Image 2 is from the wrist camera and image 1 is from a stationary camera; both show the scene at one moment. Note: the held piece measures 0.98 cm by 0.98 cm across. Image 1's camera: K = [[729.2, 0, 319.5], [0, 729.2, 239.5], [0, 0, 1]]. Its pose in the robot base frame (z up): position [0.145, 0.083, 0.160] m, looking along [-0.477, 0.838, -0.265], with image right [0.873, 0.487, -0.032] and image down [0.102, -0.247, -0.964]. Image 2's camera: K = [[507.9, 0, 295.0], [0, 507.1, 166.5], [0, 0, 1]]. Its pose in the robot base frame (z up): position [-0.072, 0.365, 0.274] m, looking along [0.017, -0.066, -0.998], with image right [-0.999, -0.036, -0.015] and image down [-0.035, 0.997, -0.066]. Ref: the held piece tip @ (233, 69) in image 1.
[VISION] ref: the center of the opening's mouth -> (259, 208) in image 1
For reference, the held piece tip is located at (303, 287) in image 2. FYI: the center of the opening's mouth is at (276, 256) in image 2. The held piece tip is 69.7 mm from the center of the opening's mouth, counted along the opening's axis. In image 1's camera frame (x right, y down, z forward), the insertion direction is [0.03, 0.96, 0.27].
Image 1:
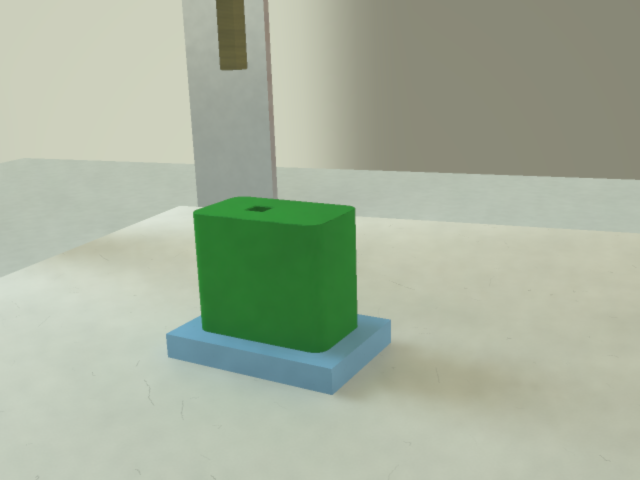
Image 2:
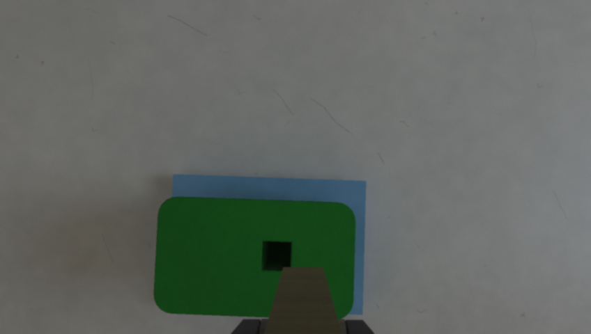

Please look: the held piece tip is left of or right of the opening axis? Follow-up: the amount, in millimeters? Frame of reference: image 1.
Left, 8.7 mm
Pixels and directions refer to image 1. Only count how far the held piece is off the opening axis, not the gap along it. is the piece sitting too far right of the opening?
no
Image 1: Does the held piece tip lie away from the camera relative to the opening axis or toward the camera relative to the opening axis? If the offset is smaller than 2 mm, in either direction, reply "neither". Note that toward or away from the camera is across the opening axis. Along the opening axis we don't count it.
Away
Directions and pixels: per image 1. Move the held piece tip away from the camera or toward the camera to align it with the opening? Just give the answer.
Toward
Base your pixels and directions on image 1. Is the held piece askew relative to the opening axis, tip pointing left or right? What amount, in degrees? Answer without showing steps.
0°
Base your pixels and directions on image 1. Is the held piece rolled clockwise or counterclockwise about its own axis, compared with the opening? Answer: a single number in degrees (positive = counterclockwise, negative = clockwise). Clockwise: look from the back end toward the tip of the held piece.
2
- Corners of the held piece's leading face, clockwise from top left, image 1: (221, 70), (231, 69), (246, 69), (236, 70)
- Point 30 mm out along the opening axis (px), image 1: (256, 150)
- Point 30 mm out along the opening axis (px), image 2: (271, 266)
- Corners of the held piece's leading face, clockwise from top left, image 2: (285, 268), (321, 269), (321, 305), (285, 305)
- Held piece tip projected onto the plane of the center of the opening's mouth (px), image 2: (303, 256)
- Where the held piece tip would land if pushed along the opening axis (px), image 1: (242, 207)
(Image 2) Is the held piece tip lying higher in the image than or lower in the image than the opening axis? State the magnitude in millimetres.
Higher, 0.1 mm
